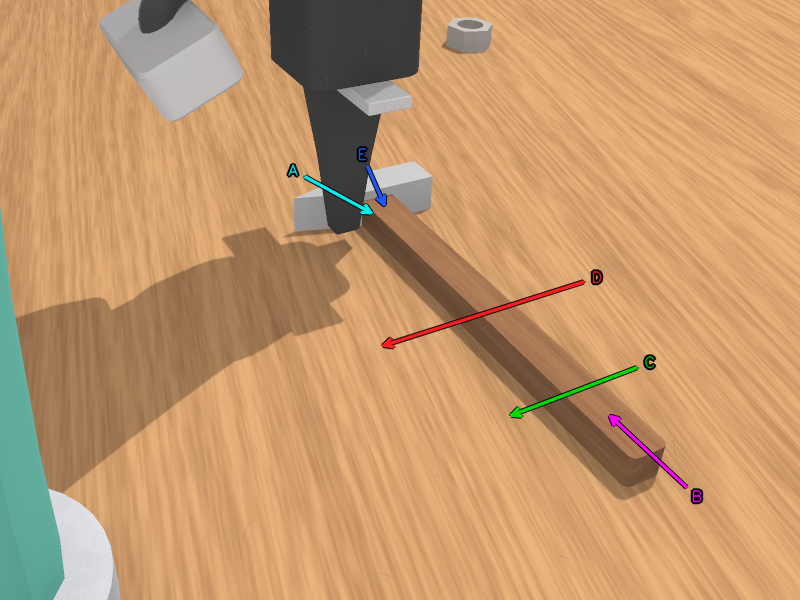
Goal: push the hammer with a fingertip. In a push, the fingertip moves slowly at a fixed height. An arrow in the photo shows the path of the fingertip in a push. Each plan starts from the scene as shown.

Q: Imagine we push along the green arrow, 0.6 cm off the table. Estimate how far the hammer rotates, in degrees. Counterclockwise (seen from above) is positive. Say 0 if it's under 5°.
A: -15

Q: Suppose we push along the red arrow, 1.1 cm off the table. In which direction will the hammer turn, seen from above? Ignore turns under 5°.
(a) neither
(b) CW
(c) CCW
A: b

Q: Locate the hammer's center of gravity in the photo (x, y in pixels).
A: (388, 212)
